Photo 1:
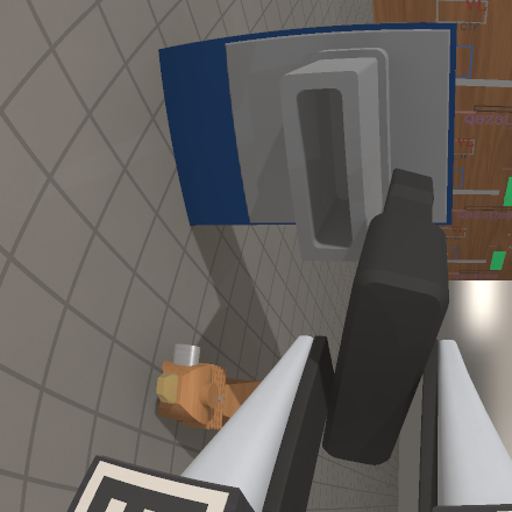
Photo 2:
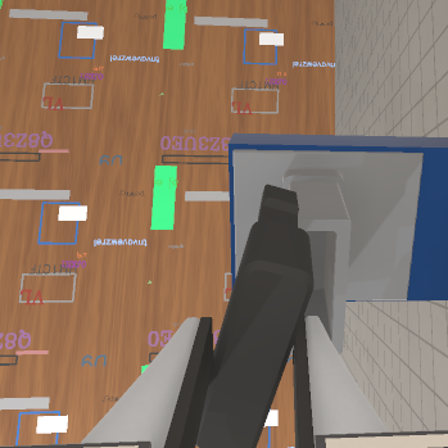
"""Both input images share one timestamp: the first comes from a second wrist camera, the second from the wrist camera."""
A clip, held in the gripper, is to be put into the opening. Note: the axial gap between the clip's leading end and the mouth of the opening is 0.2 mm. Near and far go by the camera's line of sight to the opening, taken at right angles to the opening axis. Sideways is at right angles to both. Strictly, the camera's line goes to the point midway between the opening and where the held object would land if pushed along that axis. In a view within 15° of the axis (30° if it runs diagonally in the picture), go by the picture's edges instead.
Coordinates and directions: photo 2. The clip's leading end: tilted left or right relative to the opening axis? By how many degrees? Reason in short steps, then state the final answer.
Leading end at [264, 242]
30 mm back along its center line: [255, 319]
If it were straight, that would be at [256, 319]
The difference has a component of 1.5 px left
At about 5.56 px/mm, that's 1.5 / 5.56 = 0.3 mm
Its back end leans asin(0.3 / 30) = 1° that way, so its leading end points right
Final answer: right, 1 degree

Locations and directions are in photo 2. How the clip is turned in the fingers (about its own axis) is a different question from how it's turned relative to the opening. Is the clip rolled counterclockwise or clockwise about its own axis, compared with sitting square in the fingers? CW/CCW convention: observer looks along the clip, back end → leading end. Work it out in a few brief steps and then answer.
Across its leading end, its midline runs from [249, 238] to [279, 245]
Square in the fingers, that would run from [248, 241] to [280, 242]
So it's rolled about 16° clockwise
Final answer: clockwise

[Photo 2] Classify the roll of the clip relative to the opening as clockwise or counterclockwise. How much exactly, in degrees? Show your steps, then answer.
Across its leading end, its midline runs from [249, 238] to [279, 245]
Matched to the opening, that would run from [248, 241] to [280, 242]
So it's rolled about 16° clockwise
Final answer: clockwise, 16 degrees

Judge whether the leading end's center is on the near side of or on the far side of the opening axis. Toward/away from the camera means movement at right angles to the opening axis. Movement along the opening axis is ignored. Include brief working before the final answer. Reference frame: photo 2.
Photo 2: leading end at [264, 242], opening at [317, 290]
Photo 1: leading end at [395, 237], opening at [324, 173]
Let g be the gap along the axis, d the offset away from photo 2's camera, and s the offset to the right in photo 2
s ≈ -13.1 mm
In photo 2 it looks -13.0 mm out along the axis: 0.55 g + 0.83 d + 0.08 s = -13.0
In photo 1 it looks 2.9 mm out along the axis: 0.42 g - 0.71 d + 0.57 s = 2.9
Solving: g = 0.2 mm, d = -14.5 mm
Final answer: near side

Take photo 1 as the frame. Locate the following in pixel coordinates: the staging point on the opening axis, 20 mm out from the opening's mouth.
[296, 218]

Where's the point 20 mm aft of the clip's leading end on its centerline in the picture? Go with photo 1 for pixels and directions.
[387, 293]

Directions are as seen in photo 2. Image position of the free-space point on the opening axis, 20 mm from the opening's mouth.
[324, 343]

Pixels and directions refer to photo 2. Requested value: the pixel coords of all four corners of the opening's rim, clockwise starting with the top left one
[302, 230], [338, 230], [331, 344], [298, 345]

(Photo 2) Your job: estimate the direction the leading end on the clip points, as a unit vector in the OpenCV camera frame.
[-0.06, -0.30, 0.95]

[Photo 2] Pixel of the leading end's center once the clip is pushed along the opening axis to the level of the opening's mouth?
[264, 241]

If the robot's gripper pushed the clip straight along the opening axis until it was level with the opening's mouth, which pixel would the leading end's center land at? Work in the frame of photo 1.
[395, 236]
